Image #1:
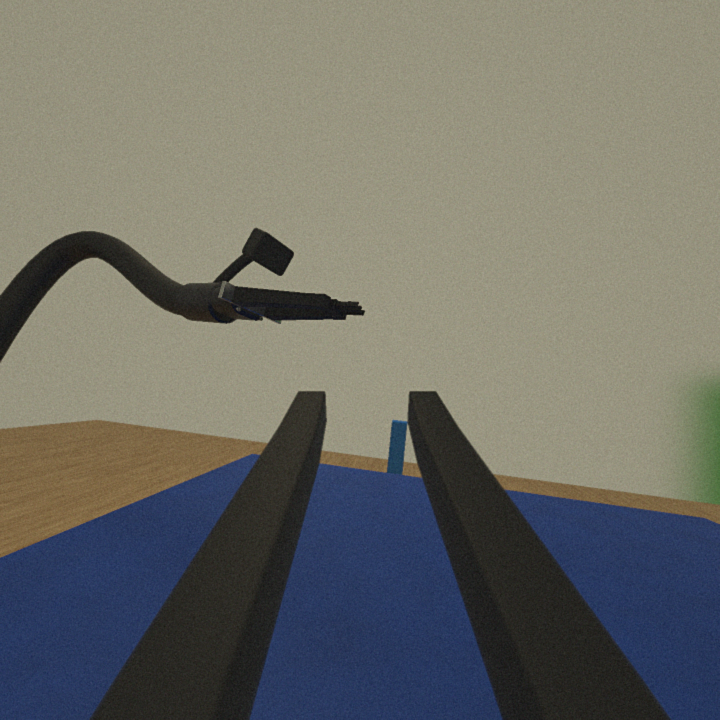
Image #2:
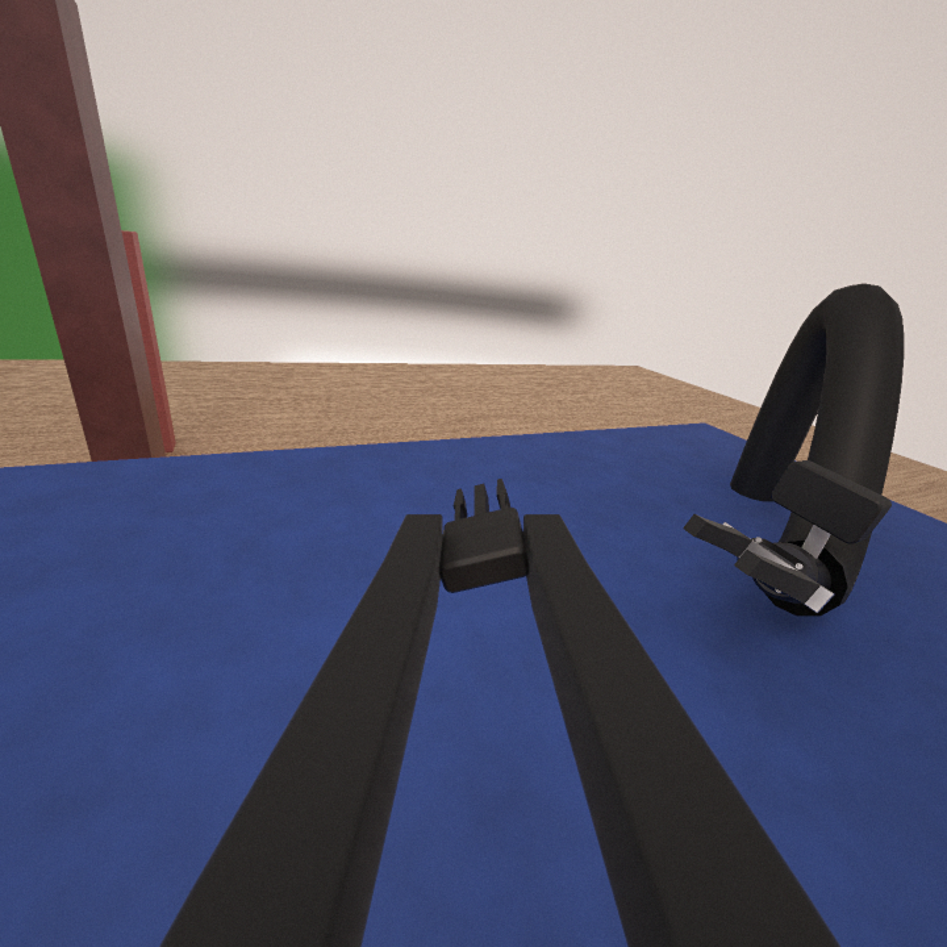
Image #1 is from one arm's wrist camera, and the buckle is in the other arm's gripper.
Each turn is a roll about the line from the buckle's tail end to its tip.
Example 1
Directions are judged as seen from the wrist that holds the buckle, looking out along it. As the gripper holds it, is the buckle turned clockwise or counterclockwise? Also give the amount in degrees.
15 degrees counterclockwise
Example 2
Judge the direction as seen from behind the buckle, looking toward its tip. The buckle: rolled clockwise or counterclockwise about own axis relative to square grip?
Counterclockwise
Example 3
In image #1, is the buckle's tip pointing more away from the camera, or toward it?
Toward
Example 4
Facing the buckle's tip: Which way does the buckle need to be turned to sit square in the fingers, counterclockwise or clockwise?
Counterclockwise
